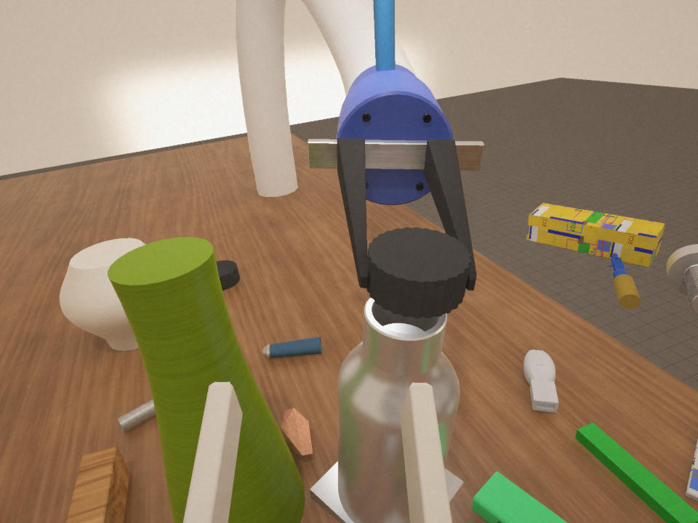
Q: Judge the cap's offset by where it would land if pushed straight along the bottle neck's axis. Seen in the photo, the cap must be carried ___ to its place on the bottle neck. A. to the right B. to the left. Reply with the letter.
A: B
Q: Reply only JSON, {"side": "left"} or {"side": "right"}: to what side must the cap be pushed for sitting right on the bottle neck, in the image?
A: {"side": "left"}
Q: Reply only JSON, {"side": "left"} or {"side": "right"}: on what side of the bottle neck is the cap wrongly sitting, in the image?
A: {"side": "right"}
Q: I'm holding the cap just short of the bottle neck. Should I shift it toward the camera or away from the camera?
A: I should shift it toward the camera.
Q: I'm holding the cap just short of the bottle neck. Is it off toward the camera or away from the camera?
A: It's off away from the camera.
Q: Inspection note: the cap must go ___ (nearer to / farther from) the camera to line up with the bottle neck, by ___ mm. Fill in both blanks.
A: Nearer to, 4 mm
